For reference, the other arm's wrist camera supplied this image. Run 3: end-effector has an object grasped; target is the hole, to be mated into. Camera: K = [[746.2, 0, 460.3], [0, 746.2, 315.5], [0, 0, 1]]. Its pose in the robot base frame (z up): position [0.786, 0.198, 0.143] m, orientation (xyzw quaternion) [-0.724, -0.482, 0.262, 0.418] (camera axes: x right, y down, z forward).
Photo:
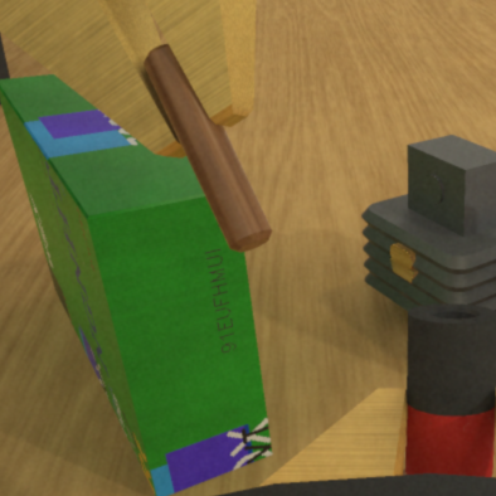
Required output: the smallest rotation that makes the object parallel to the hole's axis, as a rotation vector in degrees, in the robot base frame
[-19, 22, -9]
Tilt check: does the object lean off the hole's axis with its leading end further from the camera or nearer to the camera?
Nearer
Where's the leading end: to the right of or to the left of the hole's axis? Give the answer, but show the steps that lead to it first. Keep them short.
Leading end at (253, 245), hole at (454, 313)
Gap along the axis ≈ 9.0 mm
Pushed straight in, it lands at (255, 309)
Its miss has a component of 198.5 px to the left
Scale that way ≈ 7.23 px/mm
Offset = 198.5 / 7.23 = 27.5 mm
So: Left
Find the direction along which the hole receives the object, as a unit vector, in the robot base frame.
[0.28, -0.13, -0.95]
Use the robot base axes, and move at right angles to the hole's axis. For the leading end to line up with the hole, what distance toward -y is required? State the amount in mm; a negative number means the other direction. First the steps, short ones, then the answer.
Move to the right ≈ 27.5 mm, along [0.29, 0.96, -0.05]
Move further from the camera ≈ -1.6 mm, along [-0.91, 0.26, -0.31]
y: 27.5 × 0.96 + -1.6 × 0.26 = 26.0 mm
So: -26.0
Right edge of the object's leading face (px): (269, 238)
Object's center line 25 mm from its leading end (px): (175, 78)
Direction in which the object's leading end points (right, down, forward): [0.43, 0.90, -0.01]
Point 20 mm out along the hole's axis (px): (458, 168)
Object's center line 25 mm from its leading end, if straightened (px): (248, 51)
